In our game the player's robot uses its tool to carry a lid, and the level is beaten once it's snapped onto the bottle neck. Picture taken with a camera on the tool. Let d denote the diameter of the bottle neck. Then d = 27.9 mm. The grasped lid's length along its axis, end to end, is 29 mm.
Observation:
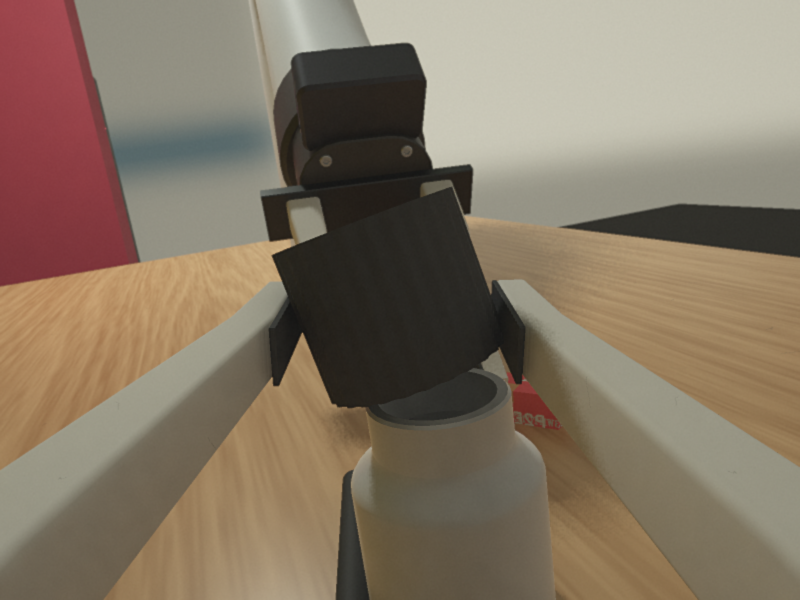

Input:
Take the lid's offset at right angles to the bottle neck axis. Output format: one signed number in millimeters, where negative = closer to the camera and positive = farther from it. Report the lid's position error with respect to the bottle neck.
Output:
1.8
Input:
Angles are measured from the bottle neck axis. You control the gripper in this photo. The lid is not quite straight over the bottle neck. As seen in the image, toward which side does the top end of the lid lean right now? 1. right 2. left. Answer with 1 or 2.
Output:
2
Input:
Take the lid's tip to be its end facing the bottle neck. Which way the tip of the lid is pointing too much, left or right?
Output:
It points too much to the right.
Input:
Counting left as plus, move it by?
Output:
-3.1 mm
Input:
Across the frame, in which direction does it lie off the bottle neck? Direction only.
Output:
left
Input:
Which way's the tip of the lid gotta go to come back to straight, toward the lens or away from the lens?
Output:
Away
